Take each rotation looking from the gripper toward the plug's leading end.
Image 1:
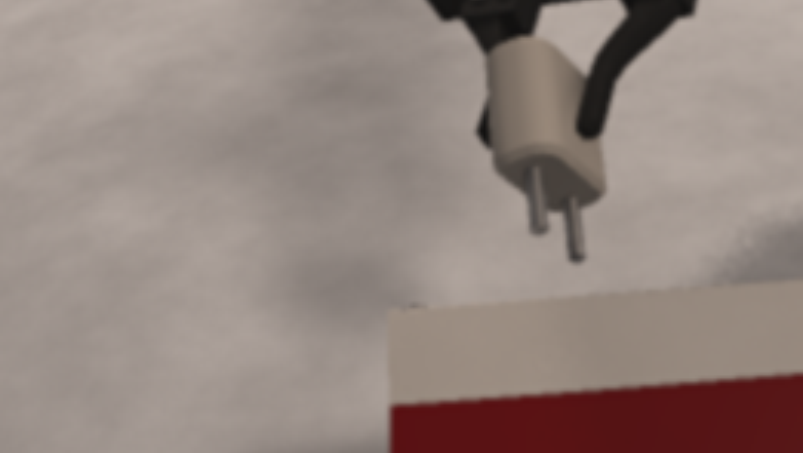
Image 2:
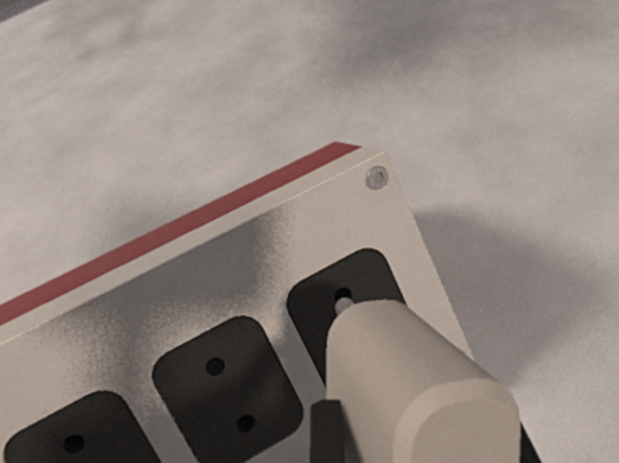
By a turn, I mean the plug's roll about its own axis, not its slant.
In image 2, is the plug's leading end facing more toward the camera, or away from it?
away
